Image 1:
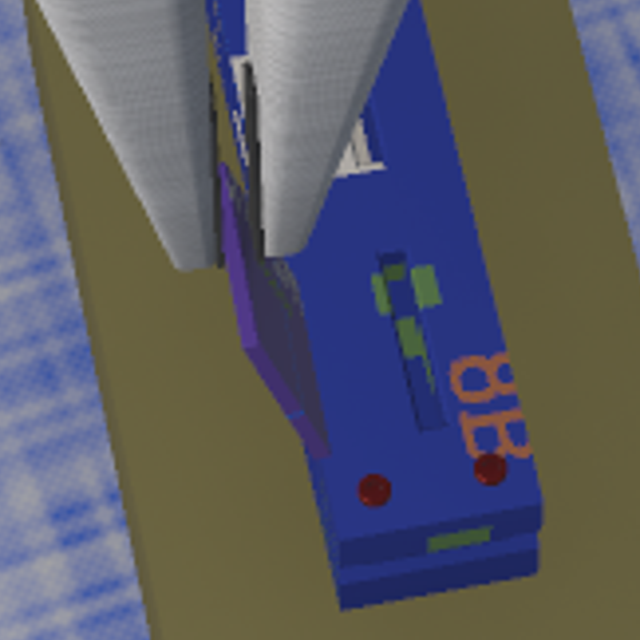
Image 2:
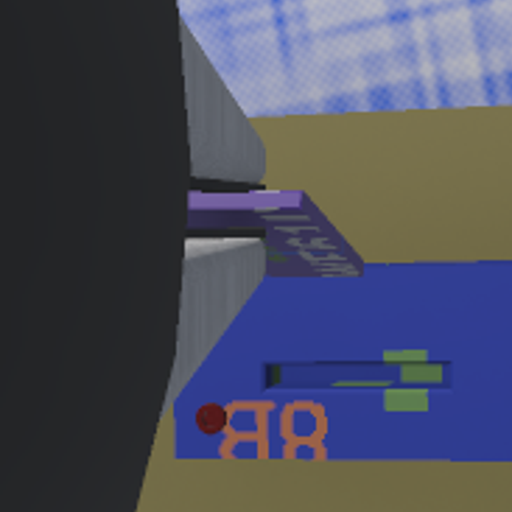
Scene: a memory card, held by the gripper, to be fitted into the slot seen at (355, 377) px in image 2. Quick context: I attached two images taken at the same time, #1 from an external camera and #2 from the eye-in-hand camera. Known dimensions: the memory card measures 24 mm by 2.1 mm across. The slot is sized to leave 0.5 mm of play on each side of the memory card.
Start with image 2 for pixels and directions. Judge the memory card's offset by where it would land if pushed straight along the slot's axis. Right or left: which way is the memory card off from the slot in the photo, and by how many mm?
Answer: Left, 8.5 mm
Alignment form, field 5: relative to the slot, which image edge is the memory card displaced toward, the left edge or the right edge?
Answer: Left edge
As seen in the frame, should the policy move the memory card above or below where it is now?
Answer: Below
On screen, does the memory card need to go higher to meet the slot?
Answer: No
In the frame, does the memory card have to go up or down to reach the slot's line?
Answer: It has to go down in the frame.
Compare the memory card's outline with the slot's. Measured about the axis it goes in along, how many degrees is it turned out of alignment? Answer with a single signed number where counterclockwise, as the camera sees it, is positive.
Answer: -2 degrees
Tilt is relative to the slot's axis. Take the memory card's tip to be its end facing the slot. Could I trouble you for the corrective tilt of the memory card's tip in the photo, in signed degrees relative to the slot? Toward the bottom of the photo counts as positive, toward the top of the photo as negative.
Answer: -15°
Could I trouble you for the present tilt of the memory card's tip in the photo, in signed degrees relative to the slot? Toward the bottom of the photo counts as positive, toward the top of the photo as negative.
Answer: +15°
